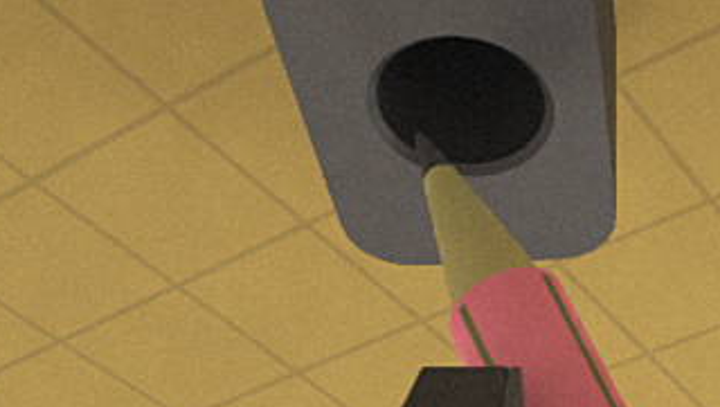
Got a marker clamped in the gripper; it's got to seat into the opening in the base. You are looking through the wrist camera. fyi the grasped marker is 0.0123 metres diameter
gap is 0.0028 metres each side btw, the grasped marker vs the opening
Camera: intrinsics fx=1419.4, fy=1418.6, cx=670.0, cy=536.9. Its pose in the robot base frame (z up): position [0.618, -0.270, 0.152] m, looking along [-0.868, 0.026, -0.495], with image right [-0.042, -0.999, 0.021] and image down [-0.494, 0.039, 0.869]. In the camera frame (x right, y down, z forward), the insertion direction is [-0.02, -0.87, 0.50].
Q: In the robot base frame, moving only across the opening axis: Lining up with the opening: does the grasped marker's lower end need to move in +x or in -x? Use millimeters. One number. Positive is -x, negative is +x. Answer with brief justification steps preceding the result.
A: Move right ≈ 4.0 mm, along [-0.24, -0.97, 0.00]
Move away from the camera ≈ -4.3 mm, along [-0.97, 0.24, 0.00]
x: 4.0 × -0.24 + -4.3 × -0.97 = 3.2 mm
So: -3.2
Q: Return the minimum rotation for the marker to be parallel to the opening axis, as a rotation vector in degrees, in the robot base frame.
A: [-23, 2, 0]
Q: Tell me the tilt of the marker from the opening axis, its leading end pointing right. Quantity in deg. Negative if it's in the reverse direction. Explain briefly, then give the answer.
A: Leading end at [420, 137]
30 mm back along its center line: [521, 342]
If it were straight, that would be at [399, 361]
The difference has a component of 120.5 px right
At about 10.33 px/mm, that's 120.5 / 10.33 = 11.7 mm
Its tail end leans asin(11.7 / 30) = 23° that way, so its leading end points left
So: -23
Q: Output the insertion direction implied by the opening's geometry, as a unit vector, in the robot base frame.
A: [0.00, 0.00, -1.00]
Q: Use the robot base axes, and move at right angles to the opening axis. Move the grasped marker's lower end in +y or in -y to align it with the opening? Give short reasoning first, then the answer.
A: Move right ≈ 4.0 mm, along [-0.24, -0.97, 0.00]
Move away from the camera ≈ -4.3 mm, along [-0.97, 0.24, 0.00]
y: 4.0 × -0.97 + -4.3 × 0.24 = -4.9 mm
So: -y
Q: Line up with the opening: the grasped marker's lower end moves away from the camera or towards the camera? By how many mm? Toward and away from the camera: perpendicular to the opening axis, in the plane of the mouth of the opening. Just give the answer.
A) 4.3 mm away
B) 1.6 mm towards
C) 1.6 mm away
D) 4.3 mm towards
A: D
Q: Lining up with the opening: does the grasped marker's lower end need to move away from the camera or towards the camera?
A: Towards
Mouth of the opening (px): [460, 110]
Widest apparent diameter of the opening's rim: 171 px
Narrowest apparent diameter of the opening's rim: 125 px
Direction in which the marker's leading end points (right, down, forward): [-0.41, -0.80, 0.44]
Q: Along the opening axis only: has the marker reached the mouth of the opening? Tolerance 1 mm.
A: Yes
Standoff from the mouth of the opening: 0.4 mm
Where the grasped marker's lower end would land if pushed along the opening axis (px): [420, 134]
